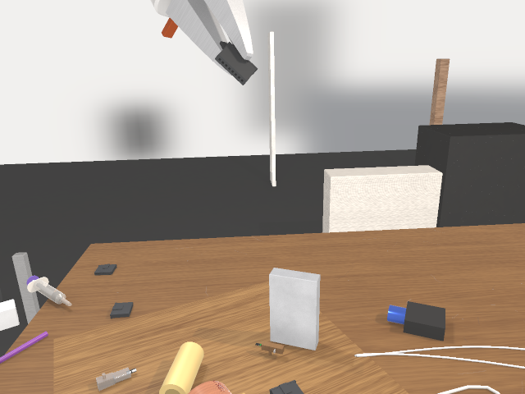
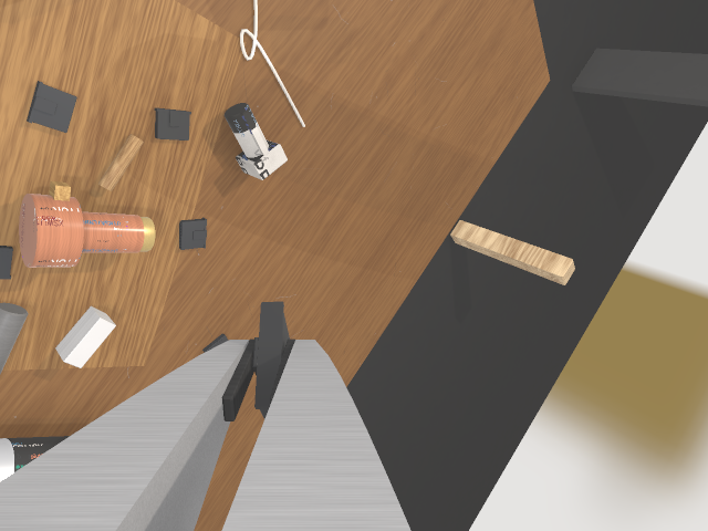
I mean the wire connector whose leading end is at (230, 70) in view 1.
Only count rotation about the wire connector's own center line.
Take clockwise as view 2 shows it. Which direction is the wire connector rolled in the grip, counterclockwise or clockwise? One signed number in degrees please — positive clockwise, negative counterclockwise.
-3.4

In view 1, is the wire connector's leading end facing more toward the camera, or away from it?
toward

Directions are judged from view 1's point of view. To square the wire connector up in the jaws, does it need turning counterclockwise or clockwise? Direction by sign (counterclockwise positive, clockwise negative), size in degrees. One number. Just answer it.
3.4

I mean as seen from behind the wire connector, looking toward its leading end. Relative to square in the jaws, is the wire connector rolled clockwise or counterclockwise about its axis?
counterclockwise

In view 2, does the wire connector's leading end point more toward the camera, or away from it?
away
